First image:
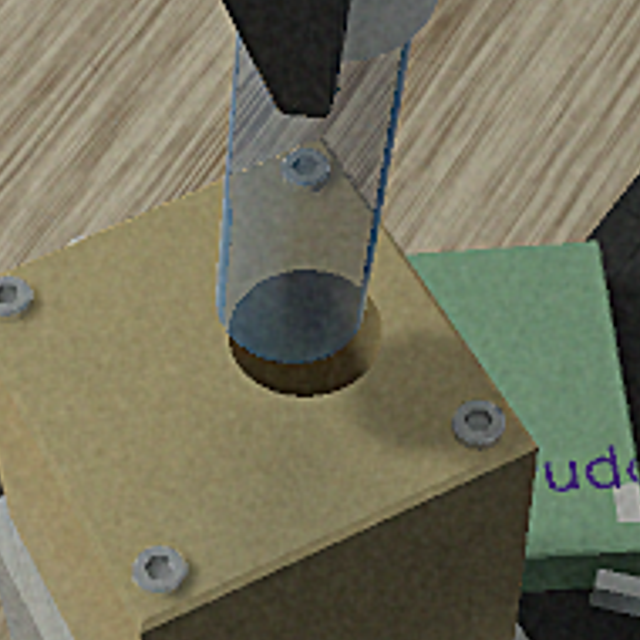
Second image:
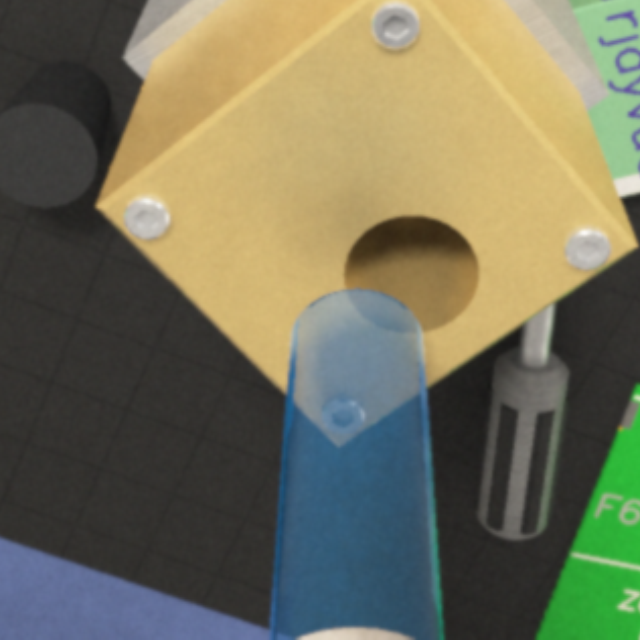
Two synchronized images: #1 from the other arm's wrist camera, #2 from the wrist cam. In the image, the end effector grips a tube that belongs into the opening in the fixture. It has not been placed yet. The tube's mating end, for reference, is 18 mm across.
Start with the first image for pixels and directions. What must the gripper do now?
Tilt the tube's back end 5° left, pivoting on its leading end. Move the tube 1.8 mm right and 7.7 mm to the far side. Then push it straight in.
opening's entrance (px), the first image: [305, 332]
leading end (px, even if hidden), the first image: [289, 305]
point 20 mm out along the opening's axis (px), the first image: [302, 239]
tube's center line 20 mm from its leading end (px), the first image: [302, 206]
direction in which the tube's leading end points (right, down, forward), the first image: [-0.02, 0.54, 0.84]
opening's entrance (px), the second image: [411, 275]
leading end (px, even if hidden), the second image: [356, 338]
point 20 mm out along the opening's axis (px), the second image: [416, 350]
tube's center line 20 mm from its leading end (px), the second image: [356, 439]
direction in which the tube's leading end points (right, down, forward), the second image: [0.02, -0.50, 0.86]
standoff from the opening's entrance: 17.2 mm
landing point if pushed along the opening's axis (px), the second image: [357, 275]
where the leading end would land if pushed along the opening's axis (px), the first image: [292, 382]
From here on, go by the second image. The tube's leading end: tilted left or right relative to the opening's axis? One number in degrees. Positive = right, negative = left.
0
